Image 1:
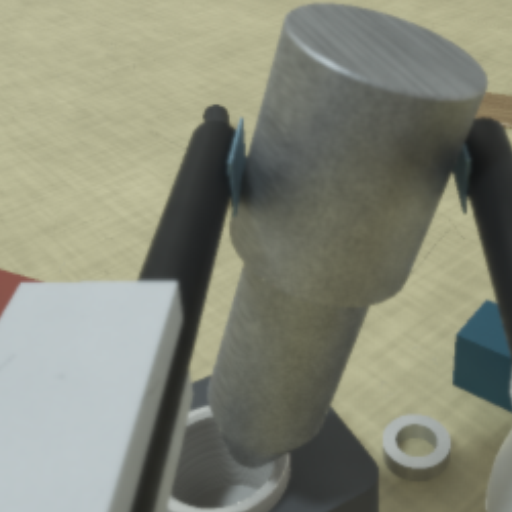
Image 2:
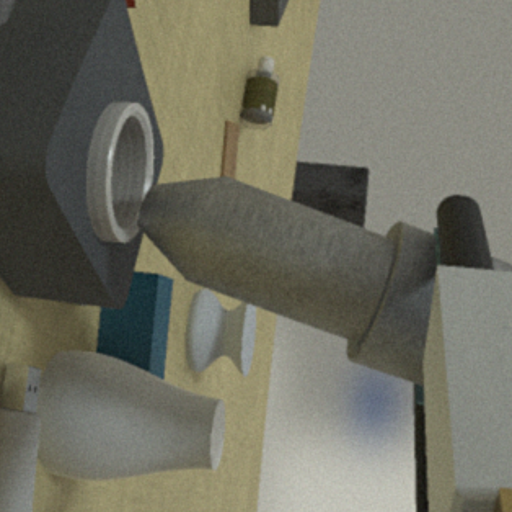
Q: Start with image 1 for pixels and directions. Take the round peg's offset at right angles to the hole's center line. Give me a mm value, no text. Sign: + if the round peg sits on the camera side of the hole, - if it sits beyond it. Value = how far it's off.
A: 2.3

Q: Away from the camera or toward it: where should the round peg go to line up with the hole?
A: Away from it

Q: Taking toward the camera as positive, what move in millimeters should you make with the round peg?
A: -2.3 mm

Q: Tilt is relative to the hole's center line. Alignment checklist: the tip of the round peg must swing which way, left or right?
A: right

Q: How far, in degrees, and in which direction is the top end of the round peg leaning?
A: 17° to the right

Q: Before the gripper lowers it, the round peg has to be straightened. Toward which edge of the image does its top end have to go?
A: Left

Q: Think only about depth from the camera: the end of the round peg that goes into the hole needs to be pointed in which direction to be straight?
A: Toward the camera

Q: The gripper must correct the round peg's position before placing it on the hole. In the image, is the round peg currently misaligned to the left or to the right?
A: To the right

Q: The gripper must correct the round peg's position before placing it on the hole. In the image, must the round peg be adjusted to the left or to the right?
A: To the left
